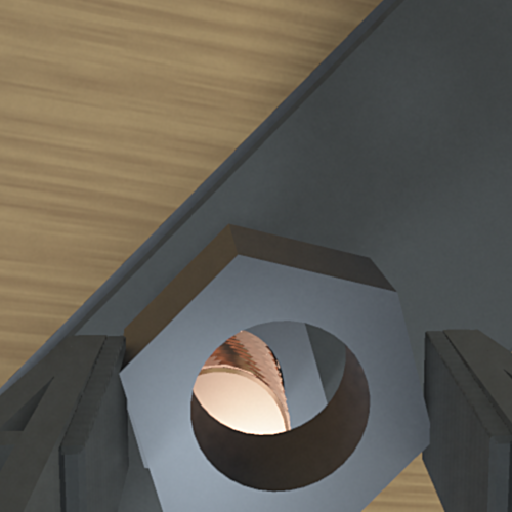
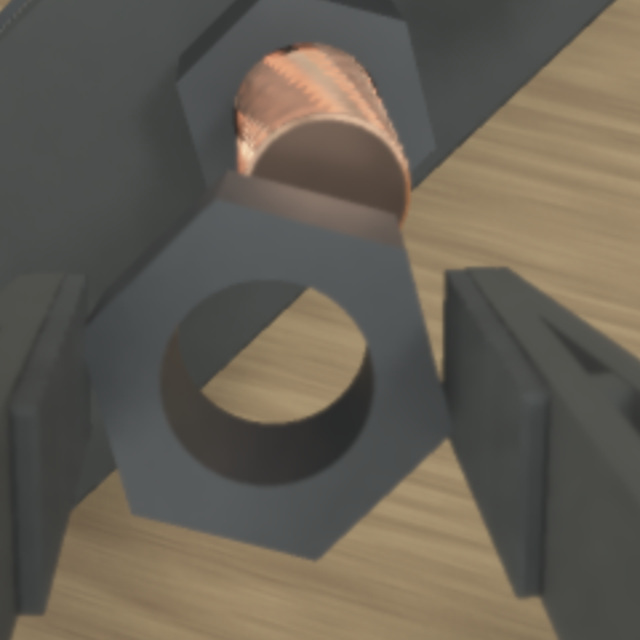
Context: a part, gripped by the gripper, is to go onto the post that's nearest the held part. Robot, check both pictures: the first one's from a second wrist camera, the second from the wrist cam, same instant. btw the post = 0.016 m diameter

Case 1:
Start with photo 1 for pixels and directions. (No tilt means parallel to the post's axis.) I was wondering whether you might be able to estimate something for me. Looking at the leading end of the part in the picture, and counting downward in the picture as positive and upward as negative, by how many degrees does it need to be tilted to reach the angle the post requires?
+9°

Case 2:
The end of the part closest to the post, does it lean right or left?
It leans left.

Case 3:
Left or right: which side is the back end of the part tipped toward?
Right

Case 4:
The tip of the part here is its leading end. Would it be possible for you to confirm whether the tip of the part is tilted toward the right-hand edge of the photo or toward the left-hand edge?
It is tilted toward the left-hand edge.

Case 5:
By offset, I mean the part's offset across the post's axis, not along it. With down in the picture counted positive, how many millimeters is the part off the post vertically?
-10 mm

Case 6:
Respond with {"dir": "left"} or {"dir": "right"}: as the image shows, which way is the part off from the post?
{"dir": "right"}

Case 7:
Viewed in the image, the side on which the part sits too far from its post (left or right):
Right
